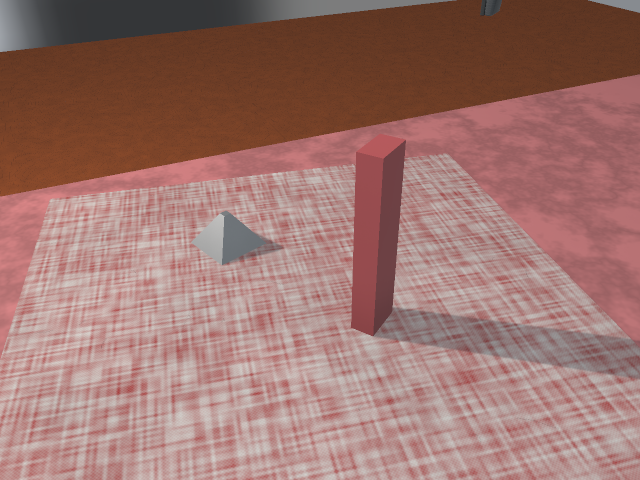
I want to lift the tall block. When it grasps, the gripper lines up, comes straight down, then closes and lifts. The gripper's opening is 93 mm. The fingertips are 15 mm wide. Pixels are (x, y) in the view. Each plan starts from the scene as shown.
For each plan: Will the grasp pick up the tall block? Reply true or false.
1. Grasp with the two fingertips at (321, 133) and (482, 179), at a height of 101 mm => true
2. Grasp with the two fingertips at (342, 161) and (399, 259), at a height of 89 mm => false
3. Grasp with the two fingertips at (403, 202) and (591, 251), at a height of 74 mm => false
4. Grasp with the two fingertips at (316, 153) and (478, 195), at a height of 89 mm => true
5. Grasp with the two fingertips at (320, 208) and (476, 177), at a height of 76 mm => false
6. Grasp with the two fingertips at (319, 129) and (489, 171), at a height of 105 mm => true
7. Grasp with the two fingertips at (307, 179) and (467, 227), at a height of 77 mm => true
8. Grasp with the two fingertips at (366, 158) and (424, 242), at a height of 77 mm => false
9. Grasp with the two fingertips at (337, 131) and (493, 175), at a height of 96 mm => false
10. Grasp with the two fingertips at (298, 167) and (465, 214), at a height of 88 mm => true
